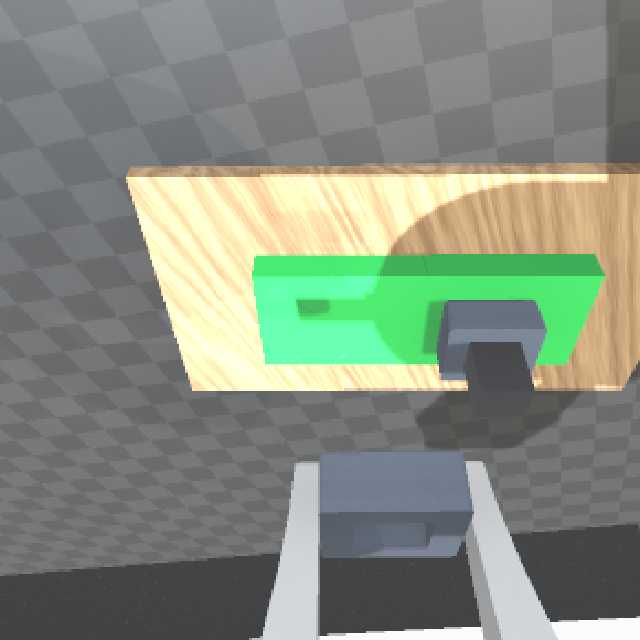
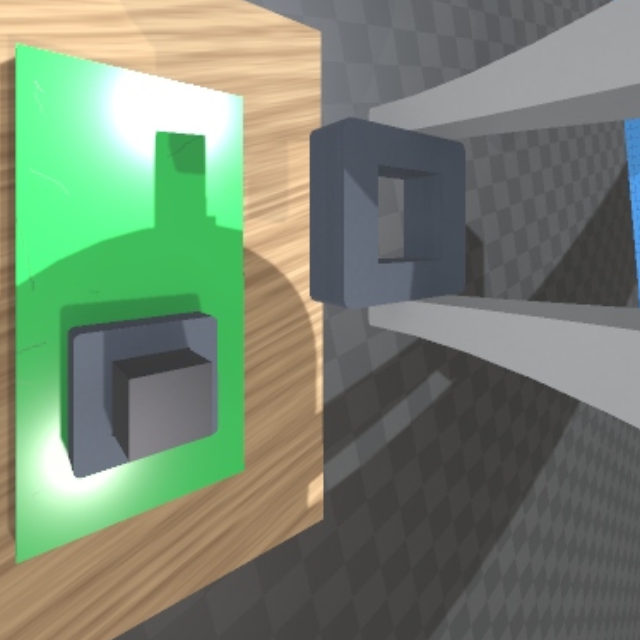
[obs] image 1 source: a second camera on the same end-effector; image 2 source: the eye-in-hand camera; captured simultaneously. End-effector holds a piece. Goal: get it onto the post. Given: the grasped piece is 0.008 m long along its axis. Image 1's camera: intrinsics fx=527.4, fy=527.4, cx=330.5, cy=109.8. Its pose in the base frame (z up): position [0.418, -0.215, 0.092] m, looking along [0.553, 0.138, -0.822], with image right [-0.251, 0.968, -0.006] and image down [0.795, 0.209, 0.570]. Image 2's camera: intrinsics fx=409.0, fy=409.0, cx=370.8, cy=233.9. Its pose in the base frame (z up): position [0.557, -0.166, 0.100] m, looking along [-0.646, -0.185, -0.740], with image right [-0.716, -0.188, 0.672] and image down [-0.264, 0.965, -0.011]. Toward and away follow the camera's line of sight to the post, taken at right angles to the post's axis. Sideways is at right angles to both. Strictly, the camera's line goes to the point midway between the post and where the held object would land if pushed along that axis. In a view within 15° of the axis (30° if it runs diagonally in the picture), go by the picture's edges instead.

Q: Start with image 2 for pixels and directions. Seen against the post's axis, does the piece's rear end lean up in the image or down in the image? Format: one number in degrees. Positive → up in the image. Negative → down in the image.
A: -1.3
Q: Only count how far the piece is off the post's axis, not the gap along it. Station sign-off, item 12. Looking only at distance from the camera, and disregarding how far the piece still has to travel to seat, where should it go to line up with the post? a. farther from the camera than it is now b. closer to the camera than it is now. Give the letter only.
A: b
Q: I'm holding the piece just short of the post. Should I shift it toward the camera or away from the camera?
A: I should shift it toward the camera.
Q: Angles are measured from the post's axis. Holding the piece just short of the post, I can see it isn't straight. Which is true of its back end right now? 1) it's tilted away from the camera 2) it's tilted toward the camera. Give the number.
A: 2
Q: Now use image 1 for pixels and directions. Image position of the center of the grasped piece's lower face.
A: [387, 478]
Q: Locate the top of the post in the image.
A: [503, 403]
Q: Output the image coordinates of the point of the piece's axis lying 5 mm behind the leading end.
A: [390, 512]
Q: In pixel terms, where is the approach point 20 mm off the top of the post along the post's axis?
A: [529, 505]
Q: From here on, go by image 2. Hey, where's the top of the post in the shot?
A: [173, 409]
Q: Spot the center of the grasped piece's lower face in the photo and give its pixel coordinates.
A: [374, 217]
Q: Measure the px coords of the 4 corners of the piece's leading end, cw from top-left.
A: [308, 128], [426, 151], [426, 287], [308, 301]
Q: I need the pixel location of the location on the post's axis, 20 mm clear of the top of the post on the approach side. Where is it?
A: [224, 459]
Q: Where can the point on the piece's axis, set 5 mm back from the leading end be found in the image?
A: [396, 216]
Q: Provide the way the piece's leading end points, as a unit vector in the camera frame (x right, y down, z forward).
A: [-0.64, 0.00, 0.77]
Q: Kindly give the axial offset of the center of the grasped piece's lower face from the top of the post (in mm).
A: 23.4 mm
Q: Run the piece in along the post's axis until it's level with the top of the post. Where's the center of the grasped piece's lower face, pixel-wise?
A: [293, 222]
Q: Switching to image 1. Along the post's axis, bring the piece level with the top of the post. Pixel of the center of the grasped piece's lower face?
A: [378, 350]
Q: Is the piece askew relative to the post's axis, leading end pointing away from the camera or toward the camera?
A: toward
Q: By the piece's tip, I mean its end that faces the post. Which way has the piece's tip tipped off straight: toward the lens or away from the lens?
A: Toward the lens, by 2.3°.
